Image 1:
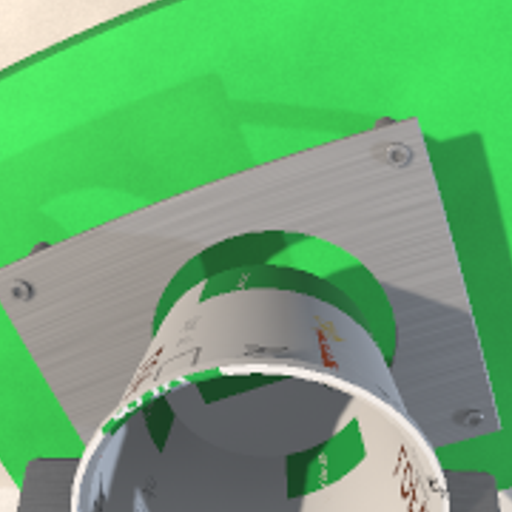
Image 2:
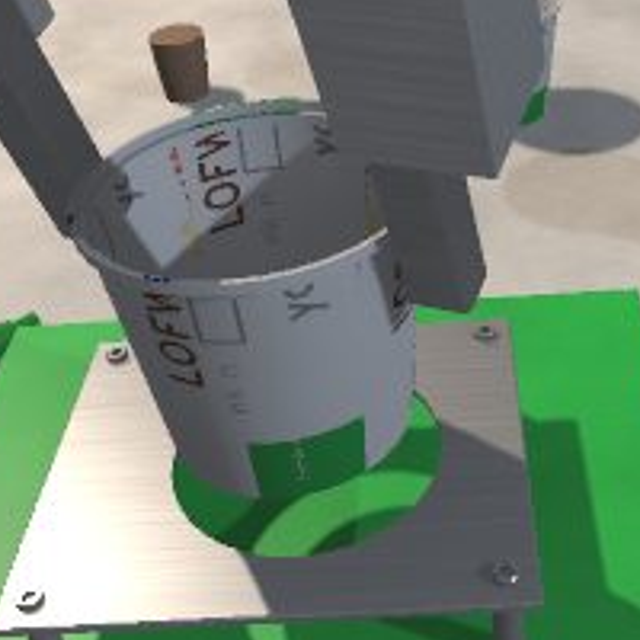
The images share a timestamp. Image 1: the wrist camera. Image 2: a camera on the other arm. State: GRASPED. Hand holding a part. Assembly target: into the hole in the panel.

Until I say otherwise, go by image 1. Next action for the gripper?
It's lined up and straight, so slide it straight in.
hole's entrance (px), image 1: x=273, y=344
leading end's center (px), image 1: x=265, y=367
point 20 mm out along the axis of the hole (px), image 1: x=272, y=396
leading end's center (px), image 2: x=293, y=408
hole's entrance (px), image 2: x=307, y=449
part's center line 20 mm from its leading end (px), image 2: x=277, y=320
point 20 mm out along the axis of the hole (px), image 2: x=292, y=366
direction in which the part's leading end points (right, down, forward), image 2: [0.08, 0.84, 0.54]
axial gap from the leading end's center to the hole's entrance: 9.6 mm
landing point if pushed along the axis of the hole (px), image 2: x=300, y=447
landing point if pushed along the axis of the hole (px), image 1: x=266, y=343
